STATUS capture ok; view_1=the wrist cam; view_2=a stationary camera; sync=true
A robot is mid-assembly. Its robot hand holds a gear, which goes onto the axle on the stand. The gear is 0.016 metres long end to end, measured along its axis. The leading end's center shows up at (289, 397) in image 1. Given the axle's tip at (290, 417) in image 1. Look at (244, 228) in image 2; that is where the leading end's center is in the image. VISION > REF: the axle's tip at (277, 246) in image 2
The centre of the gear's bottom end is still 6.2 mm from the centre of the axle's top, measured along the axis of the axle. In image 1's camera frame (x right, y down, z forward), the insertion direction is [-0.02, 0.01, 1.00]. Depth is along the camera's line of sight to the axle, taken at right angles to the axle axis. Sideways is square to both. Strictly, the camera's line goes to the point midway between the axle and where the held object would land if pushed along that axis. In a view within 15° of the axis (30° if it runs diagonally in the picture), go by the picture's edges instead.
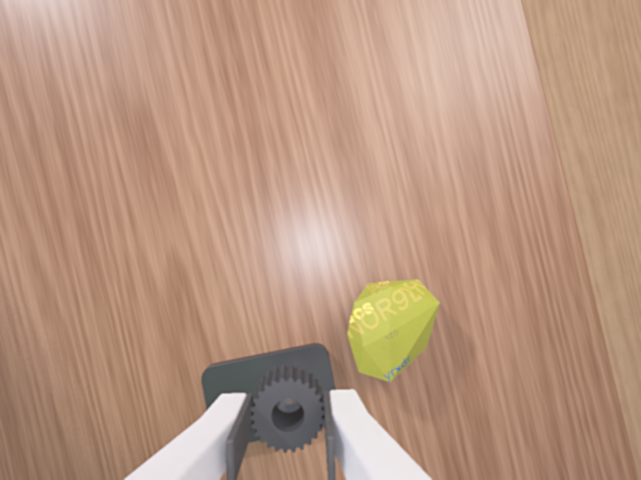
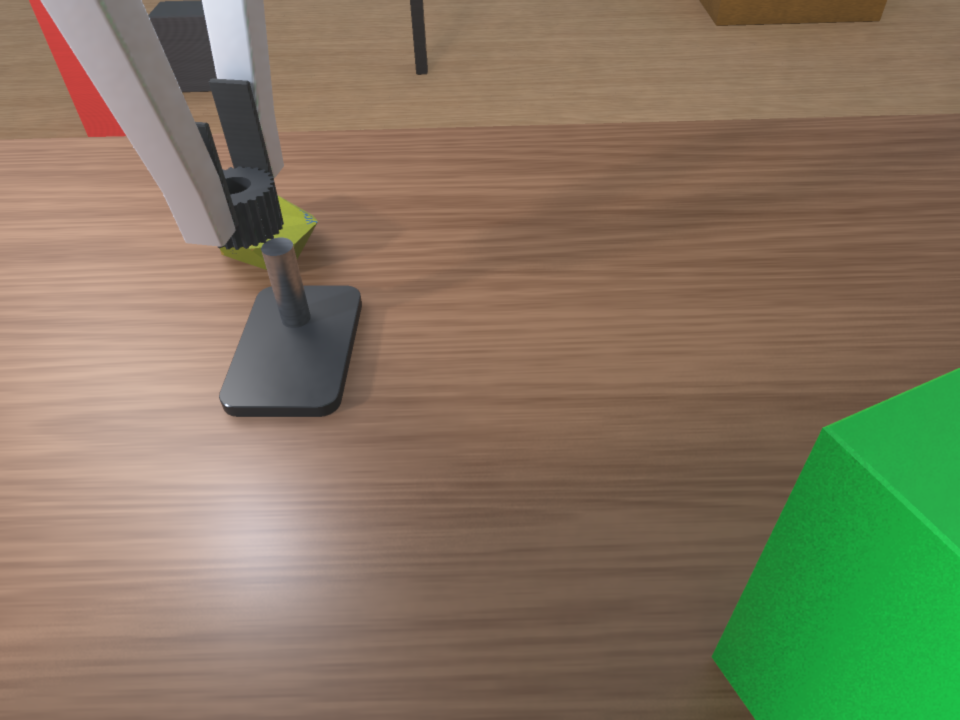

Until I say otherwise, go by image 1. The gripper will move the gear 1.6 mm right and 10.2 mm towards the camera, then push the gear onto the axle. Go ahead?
Not yet. That move goes the wrong way. Swing the gear's back end 2 degrees left, pivoting on its leading end. Shift the gear 1.6 mm right and 10.2 mm away from the camera. Then push it straight on.
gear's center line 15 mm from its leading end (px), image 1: (288, 414)
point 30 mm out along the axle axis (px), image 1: (284, 458)
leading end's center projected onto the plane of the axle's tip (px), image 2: (248, 243)
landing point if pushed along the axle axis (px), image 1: (289, 391)
